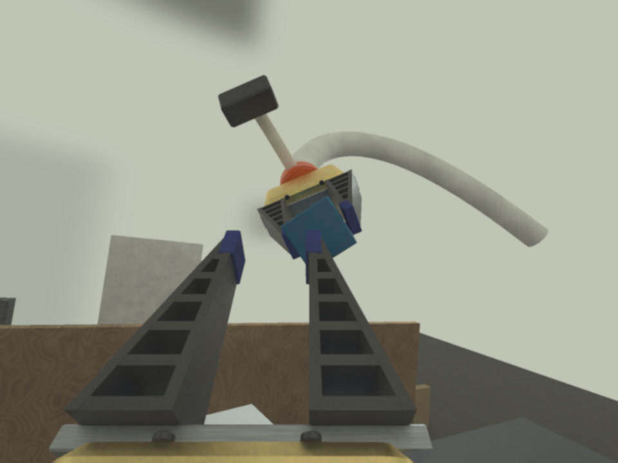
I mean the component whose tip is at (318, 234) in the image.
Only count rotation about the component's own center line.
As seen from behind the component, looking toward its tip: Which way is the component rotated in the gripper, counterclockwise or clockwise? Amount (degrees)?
Clockwise, 11°
